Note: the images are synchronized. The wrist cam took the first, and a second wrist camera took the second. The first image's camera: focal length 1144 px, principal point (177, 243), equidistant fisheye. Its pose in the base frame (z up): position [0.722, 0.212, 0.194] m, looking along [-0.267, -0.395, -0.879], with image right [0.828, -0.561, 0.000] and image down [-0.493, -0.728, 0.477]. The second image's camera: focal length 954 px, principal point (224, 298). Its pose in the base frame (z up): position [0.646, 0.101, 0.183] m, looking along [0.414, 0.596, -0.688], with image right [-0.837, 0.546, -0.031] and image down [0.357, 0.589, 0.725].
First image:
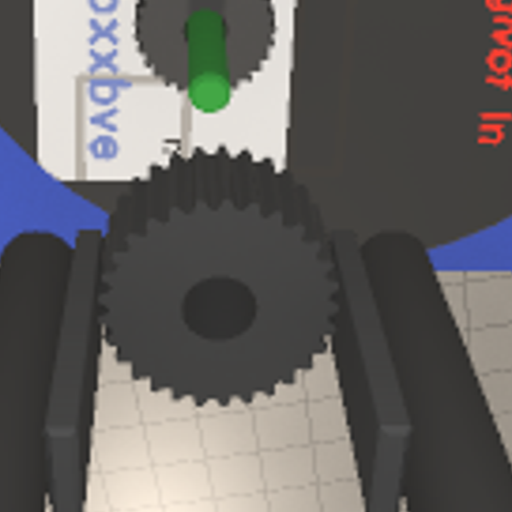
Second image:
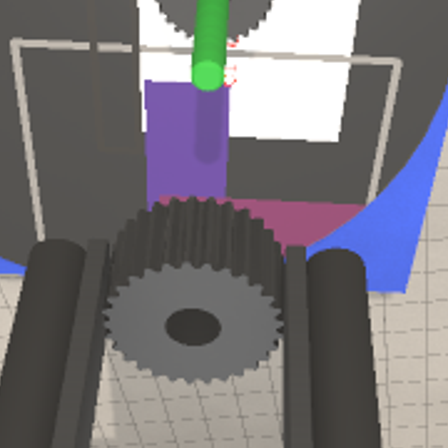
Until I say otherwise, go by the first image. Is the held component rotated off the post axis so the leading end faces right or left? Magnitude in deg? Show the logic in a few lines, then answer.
Leading end at (215, 247)
10 mm back along its center line: (218, 302)
If it were straight, that would be at (218, 302)
The difference has a component of 0.2 px right
At about 11.4 px/mm, that's 0.2 / 11.4 = 0.0 mm
Its rear end leans asin(0.0 / 10) = 0° that way
Final answer: 0°
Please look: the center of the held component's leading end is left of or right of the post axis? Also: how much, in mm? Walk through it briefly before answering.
Leading end at (215, 247), post at (210, 95)
Gap along the axis ≈ 40.0 mm
Pushed straight on, it lands at (205, 96)
Its miss has a component of 4.3 px left
Scale that way ≈ 7.89 px/mm
Offset = 4.3 / 7.89 = 0.5 mm
Final answer: 0.5 mm left
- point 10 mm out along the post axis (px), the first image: (212, 125)
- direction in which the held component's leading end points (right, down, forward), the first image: [0.00, -0.48, 0.88]
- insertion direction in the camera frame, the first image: [0.00, -0.48, 0.88]
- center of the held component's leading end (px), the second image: (197, 260)
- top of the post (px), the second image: (207, 78)
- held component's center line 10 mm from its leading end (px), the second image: (193, 320)
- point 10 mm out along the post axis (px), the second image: (204, 117)
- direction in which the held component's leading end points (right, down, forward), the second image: [0.03, -0.73, 0.69]
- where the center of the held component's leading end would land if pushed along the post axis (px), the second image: (210, 78)
